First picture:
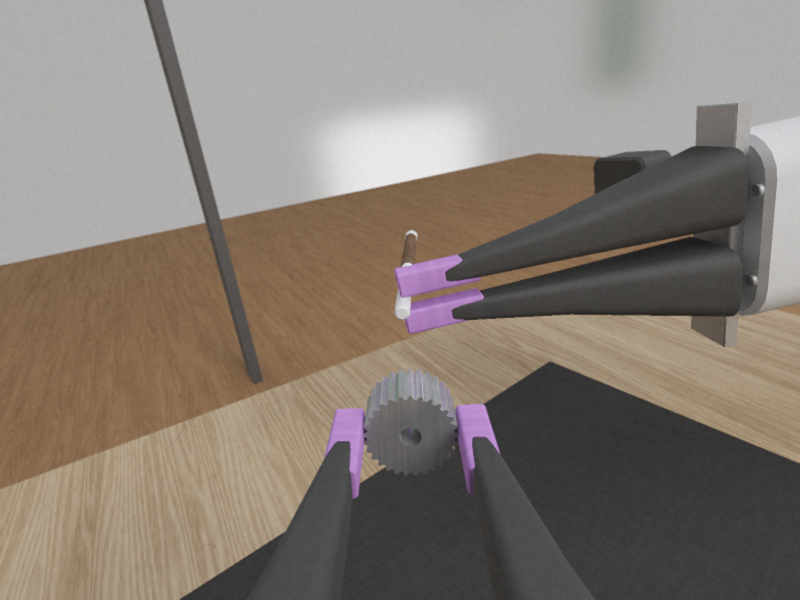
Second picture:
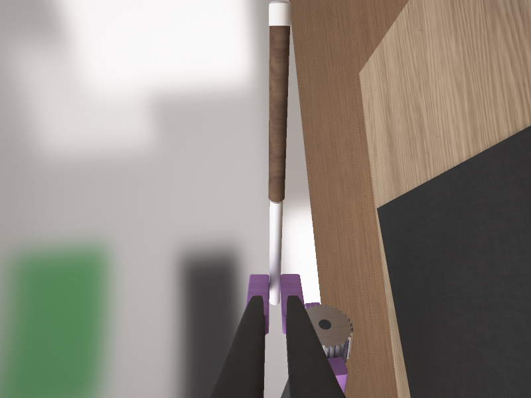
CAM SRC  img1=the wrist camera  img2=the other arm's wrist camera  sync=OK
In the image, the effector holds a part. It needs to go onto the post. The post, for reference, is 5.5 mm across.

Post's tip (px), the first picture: [402, 313]
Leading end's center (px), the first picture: [410, 406]
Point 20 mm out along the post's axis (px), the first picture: [399, 336]
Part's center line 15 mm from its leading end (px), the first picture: [410, 434]
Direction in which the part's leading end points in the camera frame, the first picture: [0.01, -0.36, 0.93]
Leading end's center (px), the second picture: [324, 324]
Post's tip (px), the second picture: [274, 301]
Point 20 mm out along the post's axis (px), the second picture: [274, 329]
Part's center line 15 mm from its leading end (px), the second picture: [323, 343]
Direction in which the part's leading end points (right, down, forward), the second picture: [-0.02, -0.90, -0.43]
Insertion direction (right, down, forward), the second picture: [0.00, -0.89, -0.46]
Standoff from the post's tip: 17.7 mm
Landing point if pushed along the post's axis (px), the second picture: [327, 300]
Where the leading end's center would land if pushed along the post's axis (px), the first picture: [411, 380]
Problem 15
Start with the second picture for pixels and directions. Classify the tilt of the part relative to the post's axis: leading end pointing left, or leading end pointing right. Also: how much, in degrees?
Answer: Left, 1.7°
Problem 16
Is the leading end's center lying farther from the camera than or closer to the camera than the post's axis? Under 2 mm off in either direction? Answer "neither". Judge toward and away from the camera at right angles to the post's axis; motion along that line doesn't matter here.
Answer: Farther
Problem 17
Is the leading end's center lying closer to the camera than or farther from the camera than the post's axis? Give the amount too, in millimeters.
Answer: Farther, 5.4 mm
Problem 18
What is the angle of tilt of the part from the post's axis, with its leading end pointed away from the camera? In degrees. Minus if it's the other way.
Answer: 1.7
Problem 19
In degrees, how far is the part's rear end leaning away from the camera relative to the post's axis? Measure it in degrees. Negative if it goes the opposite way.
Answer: -1.7
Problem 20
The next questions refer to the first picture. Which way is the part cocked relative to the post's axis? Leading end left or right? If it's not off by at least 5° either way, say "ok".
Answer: ok
